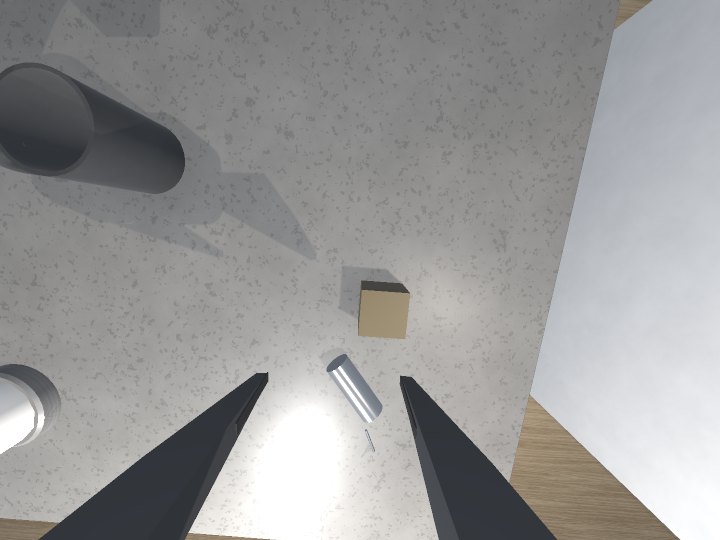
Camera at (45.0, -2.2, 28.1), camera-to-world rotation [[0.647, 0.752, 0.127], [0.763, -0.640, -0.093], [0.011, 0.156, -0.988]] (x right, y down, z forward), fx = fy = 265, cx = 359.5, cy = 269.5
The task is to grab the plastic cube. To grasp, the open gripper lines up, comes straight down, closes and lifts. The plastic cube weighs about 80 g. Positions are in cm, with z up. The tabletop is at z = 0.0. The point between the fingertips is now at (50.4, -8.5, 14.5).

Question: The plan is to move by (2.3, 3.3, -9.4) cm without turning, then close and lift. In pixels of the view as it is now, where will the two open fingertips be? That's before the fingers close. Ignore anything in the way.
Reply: (346, 314) and (427, 317)

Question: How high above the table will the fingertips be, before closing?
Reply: 5.1 cm

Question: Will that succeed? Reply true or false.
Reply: false

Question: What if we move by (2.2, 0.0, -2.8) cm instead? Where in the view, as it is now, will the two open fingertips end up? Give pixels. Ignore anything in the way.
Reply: (304, 376) and (413, 378)

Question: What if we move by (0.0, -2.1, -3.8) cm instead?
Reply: (263, 365) and (367, 367)

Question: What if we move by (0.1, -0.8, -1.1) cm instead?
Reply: (266, 375) and (388, 378)

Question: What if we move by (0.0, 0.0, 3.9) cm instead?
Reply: (236, 430) and (415, 433)

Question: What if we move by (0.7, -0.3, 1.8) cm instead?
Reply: (261, 411) and (409, 414)

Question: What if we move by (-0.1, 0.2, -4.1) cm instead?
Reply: (288, 340) and (391, 343)

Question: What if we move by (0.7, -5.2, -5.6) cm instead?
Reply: (249, 383) and (342, 385)

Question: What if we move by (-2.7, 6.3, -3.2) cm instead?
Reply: (328, 259) and (442, 262)
